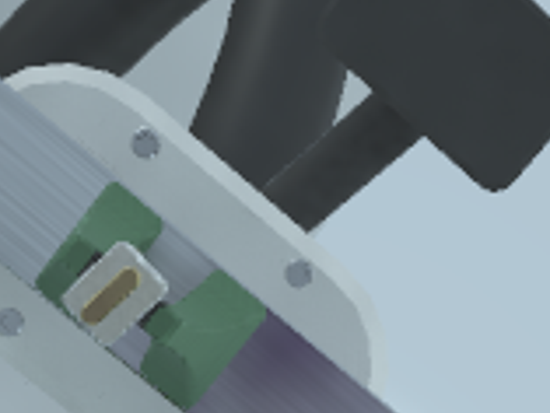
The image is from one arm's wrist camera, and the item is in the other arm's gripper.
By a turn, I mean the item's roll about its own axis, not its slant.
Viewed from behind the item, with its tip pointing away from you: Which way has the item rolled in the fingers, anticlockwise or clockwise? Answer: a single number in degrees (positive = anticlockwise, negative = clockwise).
9

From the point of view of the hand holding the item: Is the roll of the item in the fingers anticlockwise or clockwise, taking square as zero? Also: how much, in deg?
9° anticlockwise

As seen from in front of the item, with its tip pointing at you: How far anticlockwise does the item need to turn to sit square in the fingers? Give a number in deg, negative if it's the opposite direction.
9
